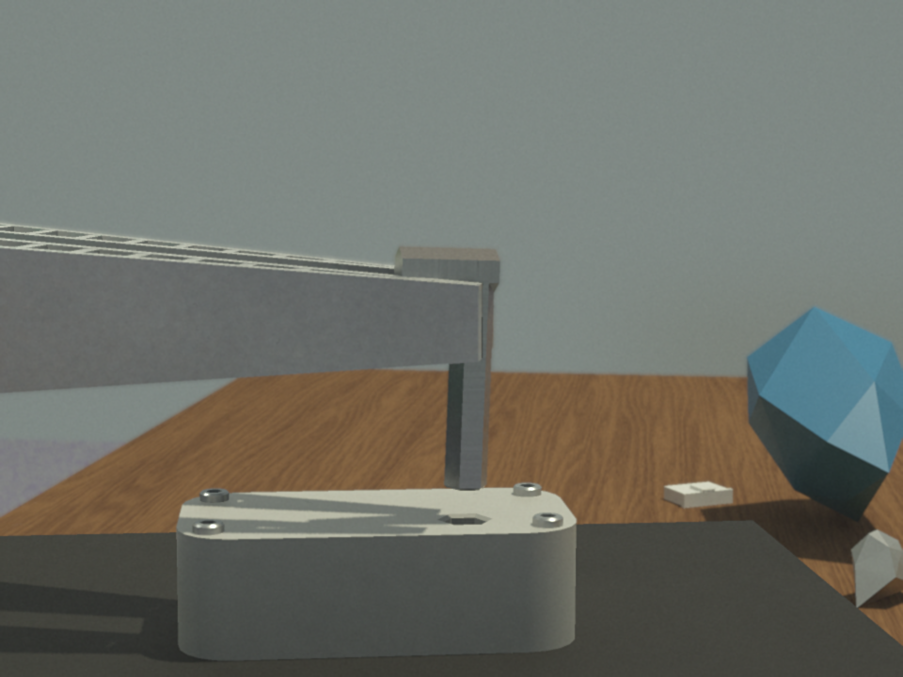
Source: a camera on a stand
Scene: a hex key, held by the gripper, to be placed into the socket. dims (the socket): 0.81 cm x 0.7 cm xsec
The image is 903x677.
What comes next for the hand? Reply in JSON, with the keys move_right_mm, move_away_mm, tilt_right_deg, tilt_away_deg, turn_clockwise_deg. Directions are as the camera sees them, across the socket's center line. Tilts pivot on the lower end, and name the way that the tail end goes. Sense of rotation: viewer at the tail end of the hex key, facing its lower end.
{"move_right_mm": 0.0, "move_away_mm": 0.0, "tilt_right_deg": -2, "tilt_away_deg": -2, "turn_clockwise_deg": 8}
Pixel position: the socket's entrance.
[465, 519]
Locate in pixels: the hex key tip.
[465, 487]
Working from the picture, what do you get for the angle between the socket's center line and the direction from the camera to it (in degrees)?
77 deg
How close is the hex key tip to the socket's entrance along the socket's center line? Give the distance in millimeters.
5.5 mm
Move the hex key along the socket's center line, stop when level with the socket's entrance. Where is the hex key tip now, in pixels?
[465, 519]
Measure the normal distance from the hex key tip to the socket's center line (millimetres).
0.0 mm
